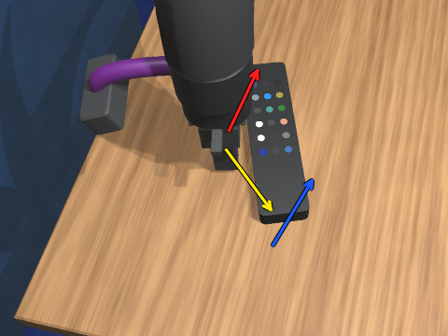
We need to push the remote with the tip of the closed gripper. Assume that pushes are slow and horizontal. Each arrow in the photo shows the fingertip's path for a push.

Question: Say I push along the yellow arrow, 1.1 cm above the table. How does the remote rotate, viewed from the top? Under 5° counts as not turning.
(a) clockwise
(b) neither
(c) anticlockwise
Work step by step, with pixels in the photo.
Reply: The push goes from [226, 149] to [270, 209].
In the photo, it goes mostly down.
The center of mass is at [273, 138].
The push's line passes left of the center of mass.
Pushing down, left of the center of mass, turns it counterclockwise.
Answer: c
